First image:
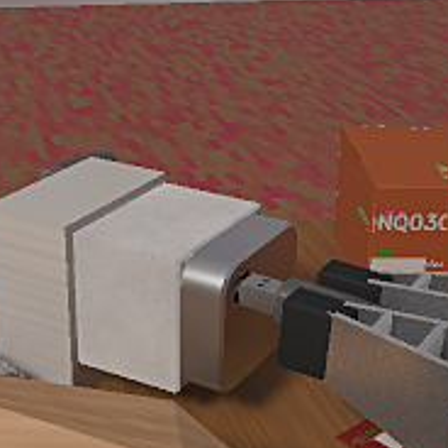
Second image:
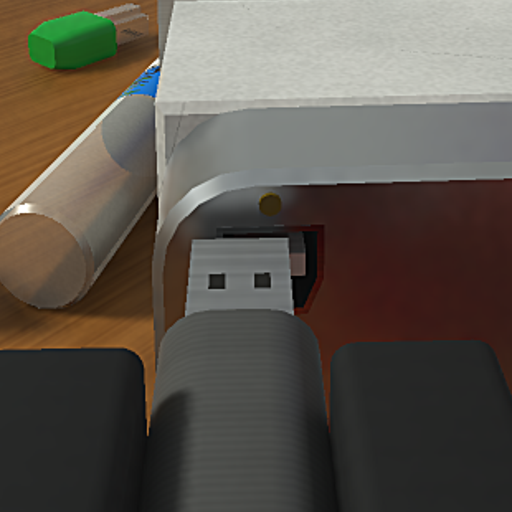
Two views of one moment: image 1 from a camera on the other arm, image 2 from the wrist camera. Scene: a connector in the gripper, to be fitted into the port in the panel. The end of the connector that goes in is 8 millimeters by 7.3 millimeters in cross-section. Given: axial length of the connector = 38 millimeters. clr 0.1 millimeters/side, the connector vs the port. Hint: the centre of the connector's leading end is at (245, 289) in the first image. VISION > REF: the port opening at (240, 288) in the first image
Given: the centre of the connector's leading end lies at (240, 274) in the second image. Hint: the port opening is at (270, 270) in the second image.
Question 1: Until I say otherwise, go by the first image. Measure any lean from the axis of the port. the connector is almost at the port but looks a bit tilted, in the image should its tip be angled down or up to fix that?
its tip should be angled down.
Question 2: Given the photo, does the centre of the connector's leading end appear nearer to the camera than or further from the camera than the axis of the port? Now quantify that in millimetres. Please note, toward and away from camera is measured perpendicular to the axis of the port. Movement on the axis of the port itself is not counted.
Nearer, 3.1 mm
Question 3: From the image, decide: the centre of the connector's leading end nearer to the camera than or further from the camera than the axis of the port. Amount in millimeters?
Nearer, 3.1 mm
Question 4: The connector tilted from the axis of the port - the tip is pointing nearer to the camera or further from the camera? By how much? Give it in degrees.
0 degrees
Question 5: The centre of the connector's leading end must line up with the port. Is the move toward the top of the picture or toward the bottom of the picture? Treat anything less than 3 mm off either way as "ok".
ok
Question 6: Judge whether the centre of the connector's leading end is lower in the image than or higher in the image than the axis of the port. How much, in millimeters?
Higher, 0.1 mm
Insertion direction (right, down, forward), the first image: [-0.88, -0.24, 0.41]
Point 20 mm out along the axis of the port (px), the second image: (286, 454)
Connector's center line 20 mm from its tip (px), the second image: (239, 481)
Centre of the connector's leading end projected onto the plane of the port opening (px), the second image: (240, 256)
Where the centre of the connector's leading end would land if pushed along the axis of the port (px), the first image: (236, 287)
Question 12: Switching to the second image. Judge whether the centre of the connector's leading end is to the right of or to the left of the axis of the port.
Left
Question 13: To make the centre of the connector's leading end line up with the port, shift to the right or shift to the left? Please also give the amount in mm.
Right, 2.6 mm
